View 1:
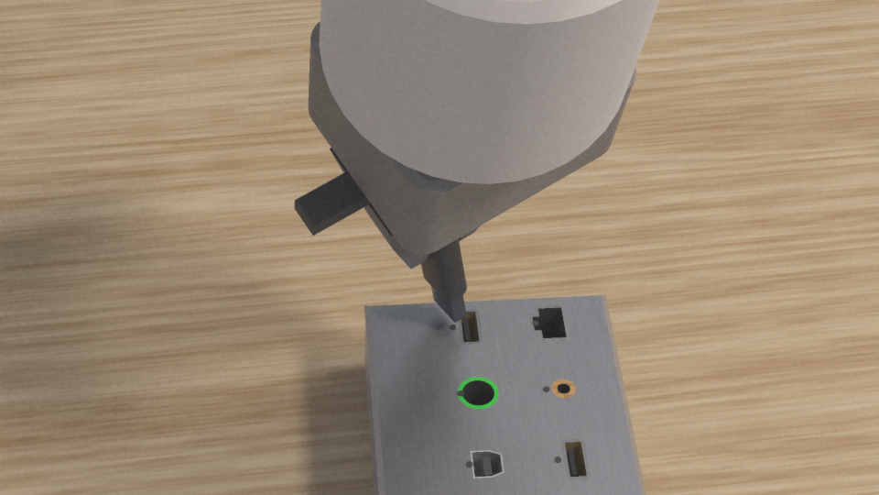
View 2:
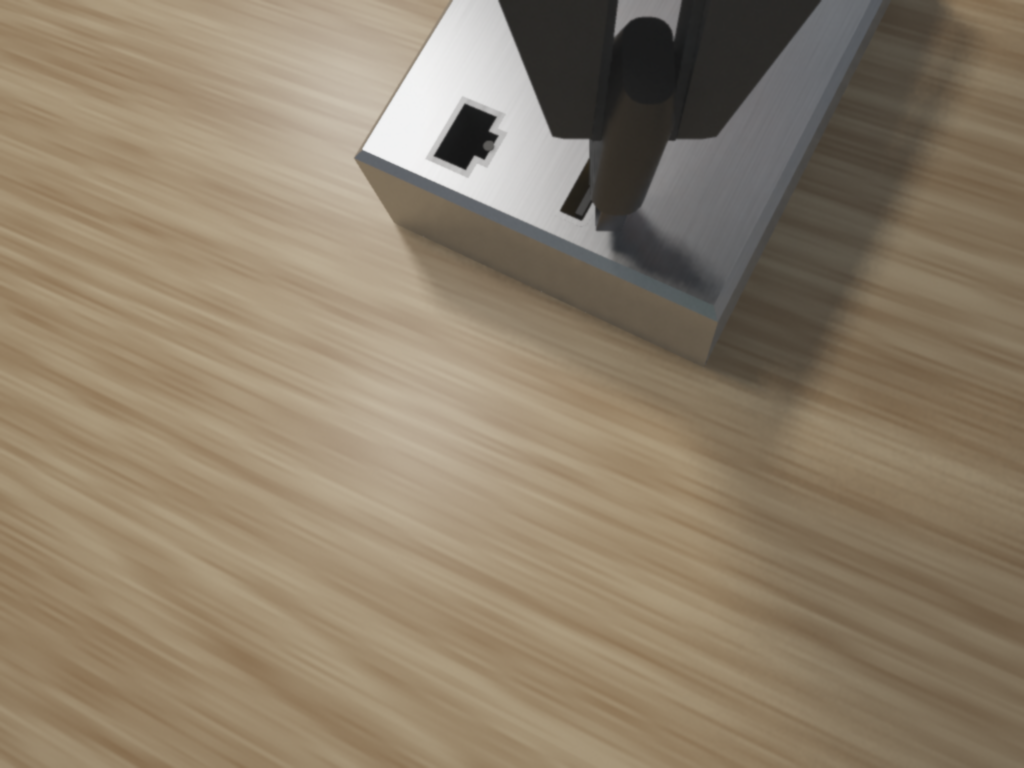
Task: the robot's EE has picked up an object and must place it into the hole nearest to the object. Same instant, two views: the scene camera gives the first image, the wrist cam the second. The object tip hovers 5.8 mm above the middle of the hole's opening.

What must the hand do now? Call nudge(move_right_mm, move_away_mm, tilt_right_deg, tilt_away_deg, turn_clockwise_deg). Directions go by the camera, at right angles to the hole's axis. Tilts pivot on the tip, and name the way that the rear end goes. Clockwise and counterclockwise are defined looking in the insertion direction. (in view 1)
nudge(6.2, -2.0, 9, 2, 28)
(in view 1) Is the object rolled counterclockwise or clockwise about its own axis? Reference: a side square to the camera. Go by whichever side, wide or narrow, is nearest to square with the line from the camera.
counterclockwise
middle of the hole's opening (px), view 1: (469, 326)
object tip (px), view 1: (450, 308)
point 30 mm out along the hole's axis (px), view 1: (473, 259)
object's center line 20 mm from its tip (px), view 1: (441, 264)
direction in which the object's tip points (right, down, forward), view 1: [0.13, 0.67, 0.73]
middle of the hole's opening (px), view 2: (586, 188)
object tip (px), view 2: (607, 198)
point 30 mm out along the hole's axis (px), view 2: (576, 92)
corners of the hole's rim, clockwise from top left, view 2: (590, 155), (613, 165), (582, 221), (558, 211)
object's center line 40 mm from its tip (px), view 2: (644, 72)
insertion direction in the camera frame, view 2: [0.14, 0.25, 0.96]
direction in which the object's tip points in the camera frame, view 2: [0.00, 0.18, 0.98]
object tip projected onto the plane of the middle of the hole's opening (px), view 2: (608, 213)
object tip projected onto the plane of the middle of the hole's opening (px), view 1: (449, 320)
